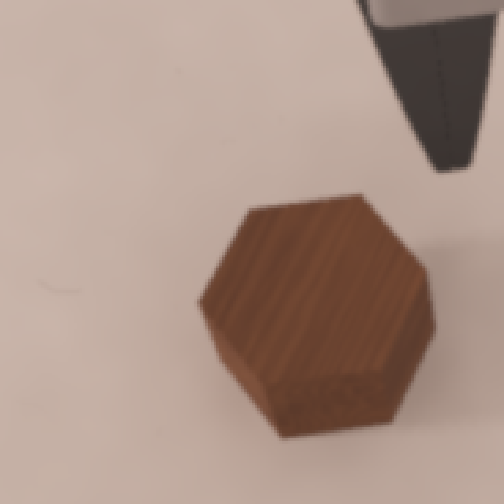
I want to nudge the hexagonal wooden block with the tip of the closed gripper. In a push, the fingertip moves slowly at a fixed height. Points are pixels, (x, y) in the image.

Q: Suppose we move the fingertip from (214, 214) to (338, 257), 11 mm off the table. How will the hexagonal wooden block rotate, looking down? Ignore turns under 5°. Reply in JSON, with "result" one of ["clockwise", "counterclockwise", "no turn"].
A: {"result": "clockwise"}
